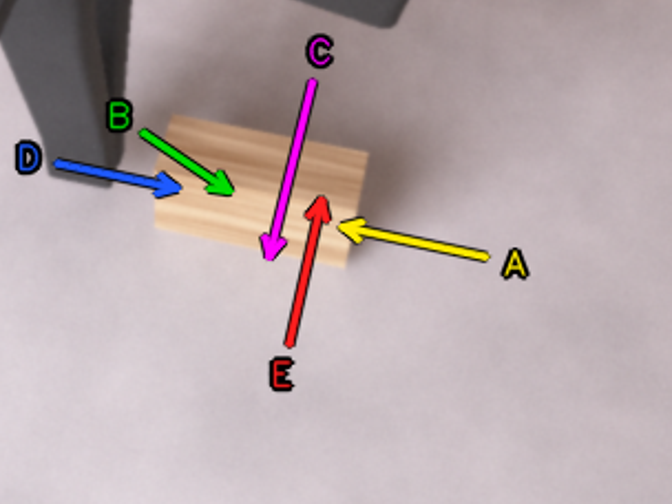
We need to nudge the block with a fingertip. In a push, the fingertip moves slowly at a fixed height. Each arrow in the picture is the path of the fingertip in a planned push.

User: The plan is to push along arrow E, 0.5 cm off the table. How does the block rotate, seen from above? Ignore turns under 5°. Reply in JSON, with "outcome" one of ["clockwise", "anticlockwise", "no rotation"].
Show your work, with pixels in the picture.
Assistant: The push goes from (289, 344) to (321, 200).
In the picture, it goes mostly up.
The center of mass is at (258, 191). Projected to the push's height, it's at (256, 209).
The push's line passes right of the center of mass.
Pushing up, right of the center of mass, turns it counterclockwise.
Answer: {"outcome": "anticlockwise"}
